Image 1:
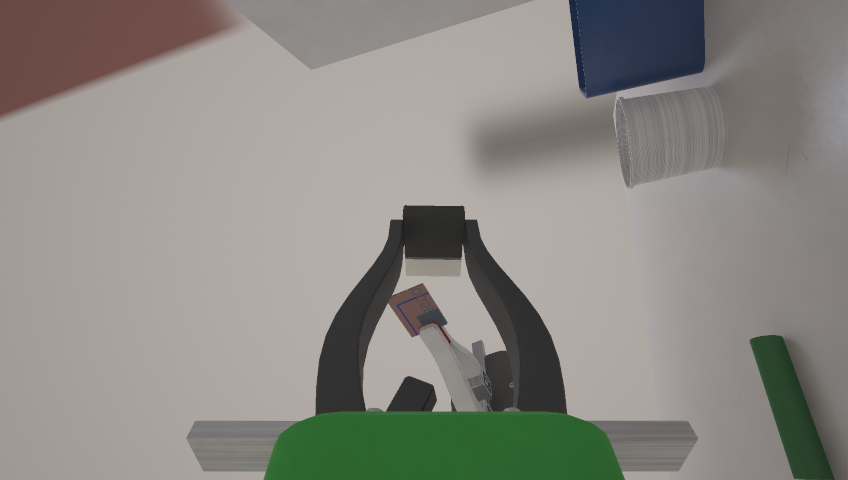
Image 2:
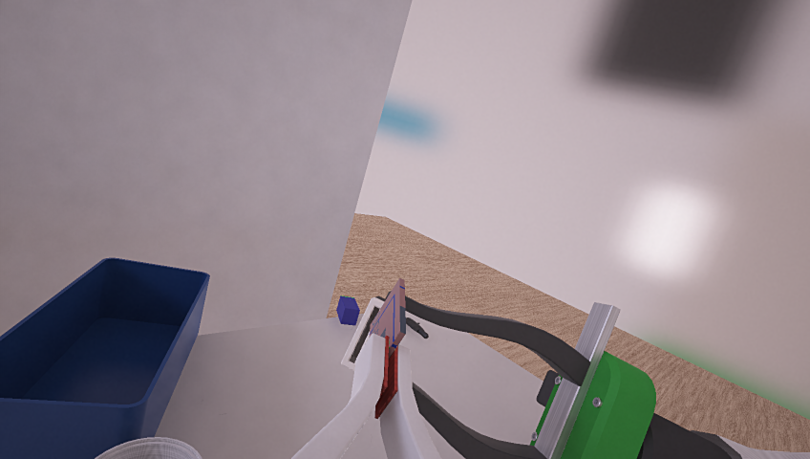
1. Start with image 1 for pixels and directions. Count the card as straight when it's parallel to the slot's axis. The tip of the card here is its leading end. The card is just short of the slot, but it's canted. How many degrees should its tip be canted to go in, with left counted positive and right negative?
-27°
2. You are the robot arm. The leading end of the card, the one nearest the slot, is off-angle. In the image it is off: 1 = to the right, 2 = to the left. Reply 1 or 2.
2
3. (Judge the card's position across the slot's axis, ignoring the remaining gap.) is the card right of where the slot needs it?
no
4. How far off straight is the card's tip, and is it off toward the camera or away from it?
17°, away from the camera
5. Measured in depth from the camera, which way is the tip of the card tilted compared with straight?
Away from the camera
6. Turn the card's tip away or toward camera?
toward
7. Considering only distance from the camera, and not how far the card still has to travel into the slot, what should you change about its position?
Move it farther from the camera
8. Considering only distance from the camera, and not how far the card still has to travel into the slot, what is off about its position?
It is too close to the camera
